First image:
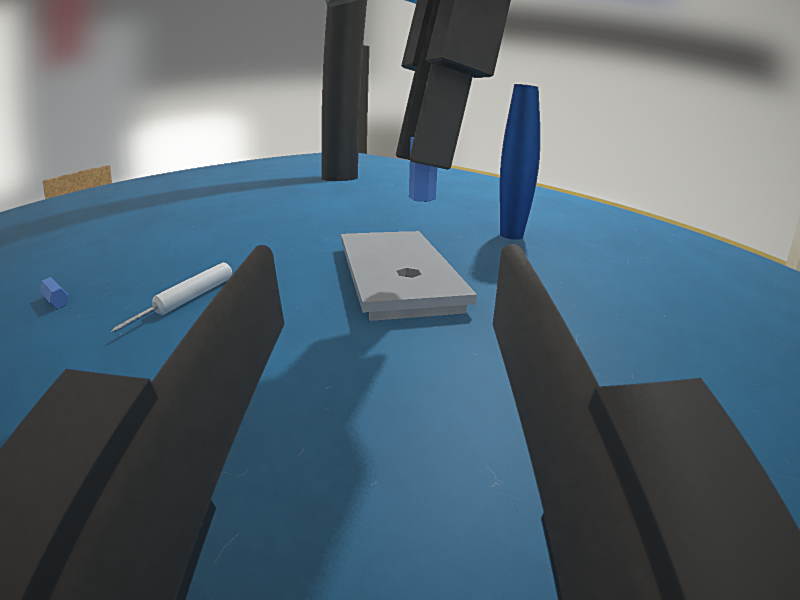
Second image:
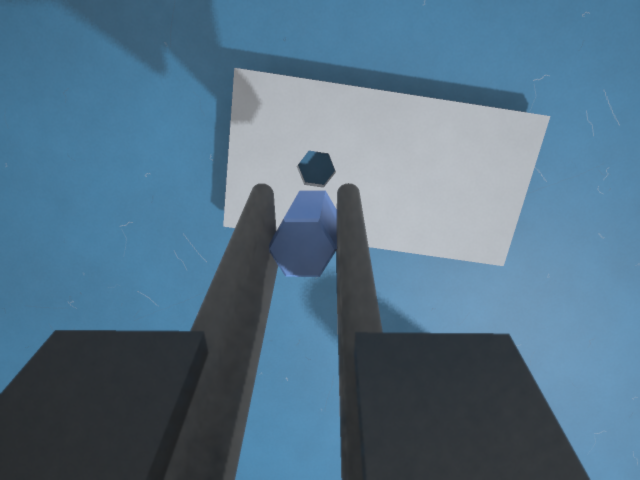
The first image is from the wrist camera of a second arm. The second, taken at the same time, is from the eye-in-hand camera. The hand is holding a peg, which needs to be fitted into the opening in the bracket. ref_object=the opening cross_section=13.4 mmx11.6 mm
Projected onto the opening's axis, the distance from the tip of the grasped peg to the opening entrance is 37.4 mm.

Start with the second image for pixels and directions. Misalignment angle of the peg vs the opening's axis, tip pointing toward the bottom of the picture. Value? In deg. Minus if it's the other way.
1.4
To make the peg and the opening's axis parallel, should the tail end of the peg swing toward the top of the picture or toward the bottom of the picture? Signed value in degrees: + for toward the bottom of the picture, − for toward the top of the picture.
1.4
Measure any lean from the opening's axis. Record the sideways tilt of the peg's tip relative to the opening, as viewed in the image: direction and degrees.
Right, 1.9°
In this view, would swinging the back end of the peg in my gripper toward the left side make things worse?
Yes
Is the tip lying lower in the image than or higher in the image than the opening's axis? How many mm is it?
lower, 5.2 mm
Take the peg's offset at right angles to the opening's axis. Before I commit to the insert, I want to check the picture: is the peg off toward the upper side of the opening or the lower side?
It's off toward the lower side in the picture.
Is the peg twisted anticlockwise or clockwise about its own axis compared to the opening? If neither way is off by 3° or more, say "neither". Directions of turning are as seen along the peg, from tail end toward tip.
anticlockwise
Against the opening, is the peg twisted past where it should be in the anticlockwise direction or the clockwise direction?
anticlockwise
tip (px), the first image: [422, 198]
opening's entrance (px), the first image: [408, 272]
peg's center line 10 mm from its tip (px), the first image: [423, 178]
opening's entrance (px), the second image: [316, 169]
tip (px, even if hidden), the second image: [312, 212]
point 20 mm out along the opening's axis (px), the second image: [314, 179]
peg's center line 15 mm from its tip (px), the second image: [308, 228]
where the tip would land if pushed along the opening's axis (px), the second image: [316, 184]
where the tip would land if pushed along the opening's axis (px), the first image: [418, 271]
